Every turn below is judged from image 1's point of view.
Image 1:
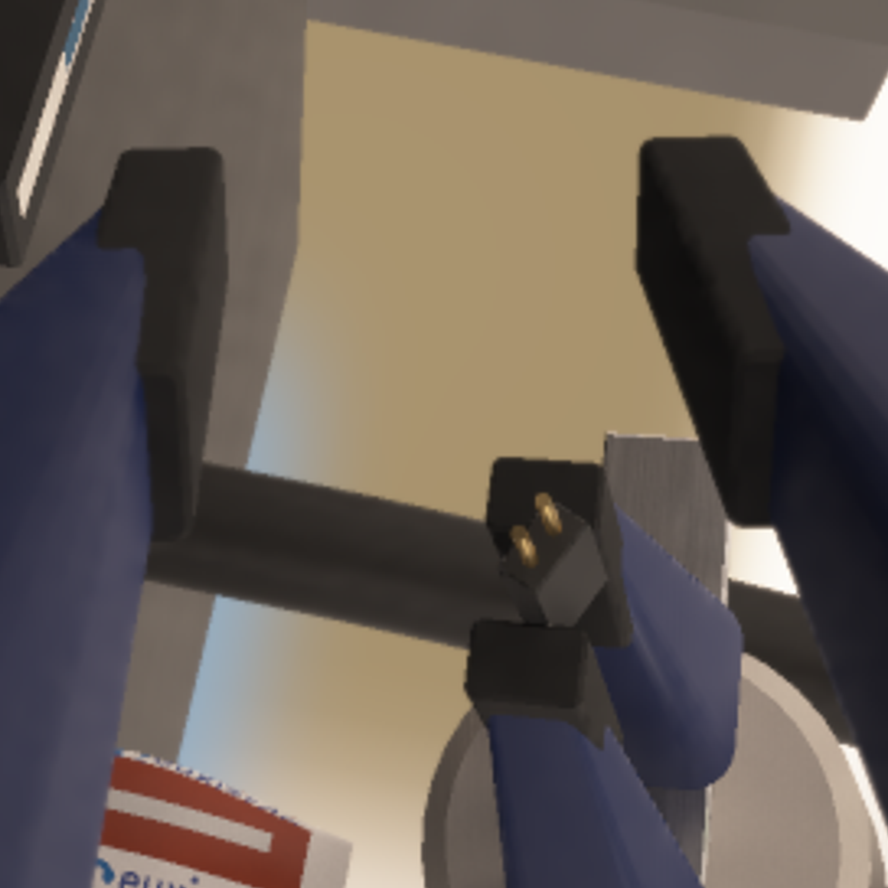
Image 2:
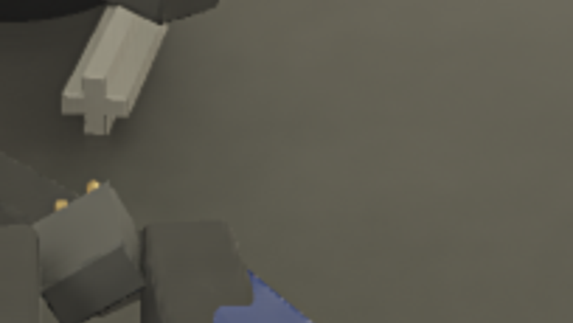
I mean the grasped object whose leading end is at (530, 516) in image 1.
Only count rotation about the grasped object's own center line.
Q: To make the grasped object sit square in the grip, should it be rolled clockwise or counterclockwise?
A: counterclockwise
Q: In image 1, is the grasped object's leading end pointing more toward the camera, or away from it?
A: toward
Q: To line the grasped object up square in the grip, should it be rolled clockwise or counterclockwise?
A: counterclockwise
